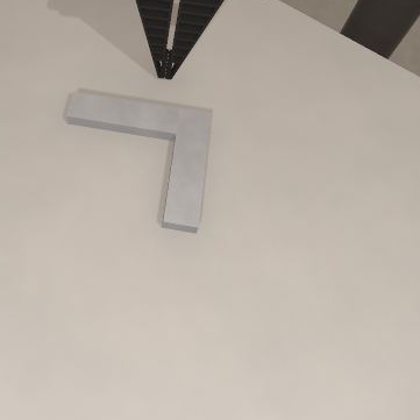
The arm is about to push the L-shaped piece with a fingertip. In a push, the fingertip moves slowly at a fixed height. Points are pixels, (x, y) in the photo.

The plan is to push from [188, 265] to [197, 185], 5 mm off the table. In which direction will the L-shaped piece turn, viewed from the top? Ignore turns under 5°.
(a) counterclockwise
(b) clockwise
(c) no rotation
a

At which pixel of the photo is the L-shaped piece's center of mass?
[156, 142]
